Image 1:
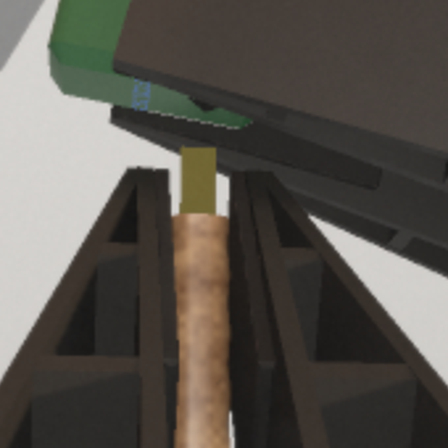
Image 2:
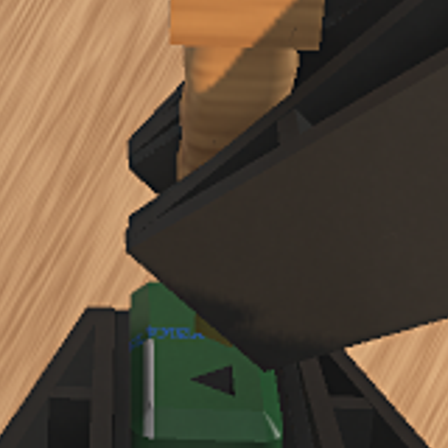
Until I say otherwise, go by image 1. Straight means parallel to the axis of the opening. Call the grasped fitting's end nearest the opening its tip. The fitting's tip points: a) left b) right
a
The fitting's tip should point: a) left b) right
b
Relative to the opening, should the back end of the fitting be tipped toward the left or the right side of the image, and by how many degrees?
Toward the left side, 10 degrees
